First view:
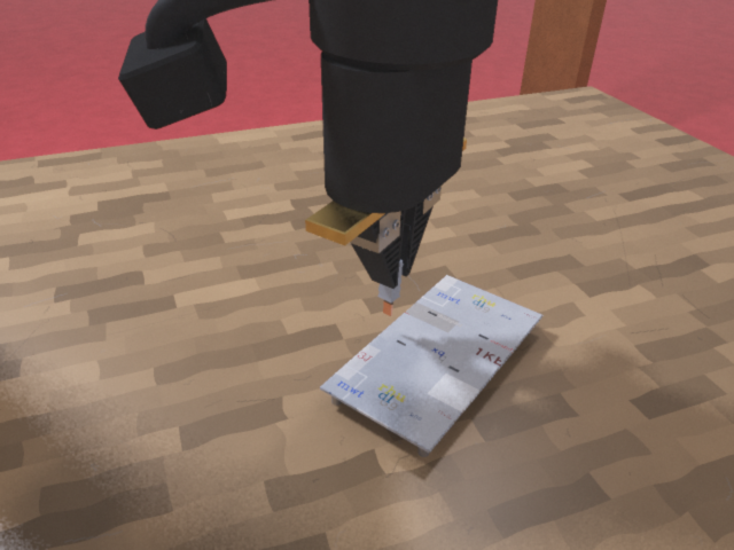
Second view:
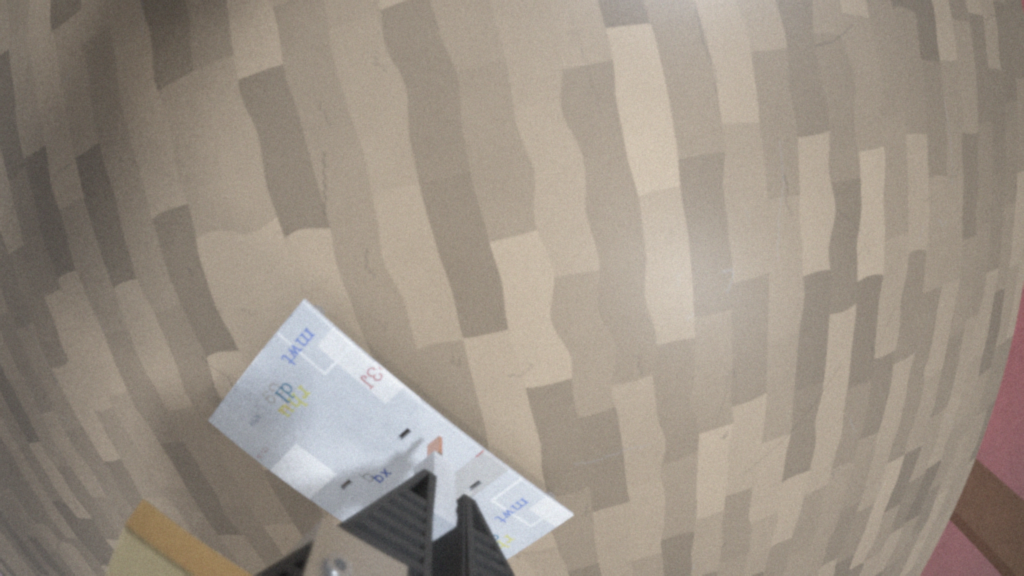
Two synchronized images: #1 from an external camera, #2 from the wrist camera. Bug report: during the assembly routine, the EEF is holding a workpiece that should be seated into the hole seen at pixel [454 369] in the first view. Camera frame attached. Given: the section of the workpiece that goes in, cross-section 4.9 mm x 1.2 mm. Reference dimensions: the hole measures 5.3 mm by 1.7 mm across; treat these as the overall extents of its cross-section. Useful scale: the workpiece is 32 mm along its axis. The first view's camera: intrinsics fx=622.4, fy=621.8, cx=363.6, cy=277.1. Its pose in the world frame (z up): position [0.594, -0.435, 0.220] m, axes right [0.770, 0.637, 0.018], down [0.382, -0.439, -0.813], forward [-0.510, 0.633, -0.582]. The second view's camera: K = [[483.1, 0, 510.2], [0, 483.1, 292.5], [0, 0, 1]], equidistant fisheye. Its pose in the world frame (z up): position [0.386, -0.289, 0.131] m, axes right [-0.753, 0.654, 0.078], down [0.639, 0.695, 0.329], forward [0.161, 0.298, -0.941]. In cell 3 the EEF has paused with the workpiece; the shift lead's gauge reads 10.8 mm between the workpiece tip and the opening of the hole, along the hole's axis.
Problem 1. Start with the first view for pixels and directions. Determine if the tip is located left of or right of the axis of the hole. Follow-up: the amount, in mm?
35.0 mm left

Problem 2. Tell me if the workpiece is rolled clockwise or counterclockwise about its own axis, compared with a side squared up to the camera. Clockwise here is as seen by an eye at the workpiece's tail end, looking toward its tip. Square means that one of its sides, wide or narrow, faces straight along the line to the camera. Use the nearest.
Clockwise

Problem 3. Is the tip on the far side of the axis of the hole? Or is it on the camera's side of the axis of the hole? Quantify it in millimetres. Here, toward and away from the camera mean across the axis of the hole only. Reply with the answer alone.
23.4 mm to the far side

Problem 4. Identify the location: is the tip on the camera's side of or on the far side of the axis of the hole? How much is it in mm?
23.4 mm to the far side
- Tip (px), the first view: (387, 314)
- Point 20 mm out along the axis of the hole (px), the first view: (458, 337)
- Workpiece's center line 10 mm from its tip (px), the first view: (388, 298)
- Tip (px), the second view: (434, 441)
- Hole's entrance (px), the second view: (346, 484)
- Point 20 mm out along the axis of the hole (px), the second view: (333, 527)
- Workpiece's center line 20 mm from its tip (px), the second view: (433, 491)
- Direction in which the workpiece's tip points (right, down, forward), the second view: [-0.11, -0.36, 0.93]
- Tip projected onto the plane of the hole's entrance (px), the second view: (436, 419)
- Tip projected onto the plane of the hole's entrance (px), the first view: (386, 330)

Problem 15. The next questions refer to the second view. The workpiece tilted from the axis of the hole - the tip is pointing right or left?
Left

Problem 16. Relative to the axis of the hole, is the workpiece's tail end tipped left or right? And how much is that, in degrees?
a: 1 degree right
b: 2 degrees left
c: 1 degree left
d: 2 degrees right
d

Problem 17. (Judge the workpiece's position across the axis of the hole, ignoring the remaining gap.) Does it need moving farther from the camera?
Yes.
